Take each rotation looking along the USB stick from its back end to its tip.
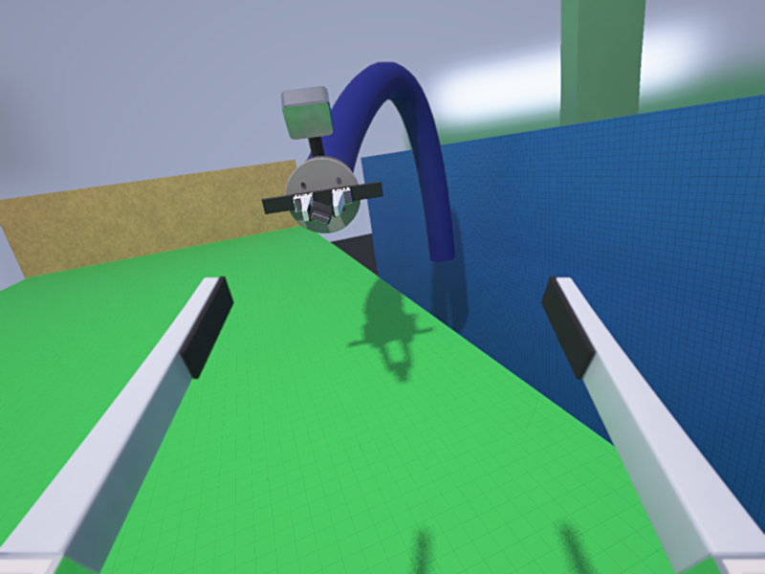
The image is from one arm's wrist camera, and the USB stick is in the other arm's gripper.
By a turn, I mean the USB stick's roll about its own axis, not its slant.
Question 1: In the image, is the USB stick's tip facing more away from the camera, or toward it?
Toward

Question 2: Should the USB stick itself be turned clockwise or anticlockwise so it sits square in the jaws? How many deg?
Clockwise, 28 deg

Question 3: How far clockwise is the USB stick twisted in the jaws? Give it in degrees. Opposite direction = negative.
-28
